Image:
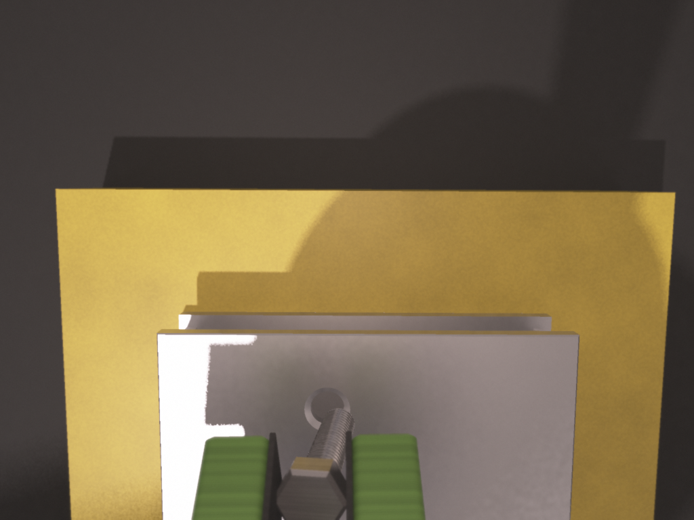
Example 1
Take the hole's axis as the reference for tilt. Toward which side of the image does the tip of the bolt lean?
Right

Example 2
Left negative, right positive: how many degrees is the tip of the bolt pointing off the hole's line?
8°

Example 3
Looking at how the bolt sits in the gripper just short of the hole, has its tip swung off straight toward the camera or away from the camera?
Its tip has swung 2° toward the camera.

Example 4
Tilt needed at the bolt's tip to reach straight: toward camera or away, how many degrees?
Away, 2°

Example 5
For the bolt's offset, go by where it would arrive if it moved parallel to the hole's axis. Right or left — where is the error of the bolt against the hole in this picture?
Right

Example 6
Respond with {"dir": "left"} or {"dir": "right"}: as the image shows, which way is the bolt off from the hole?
{"dir": "right"}

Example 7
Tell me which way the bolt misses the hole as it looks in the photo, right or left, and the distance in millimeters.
Right, 3.0 millimeters
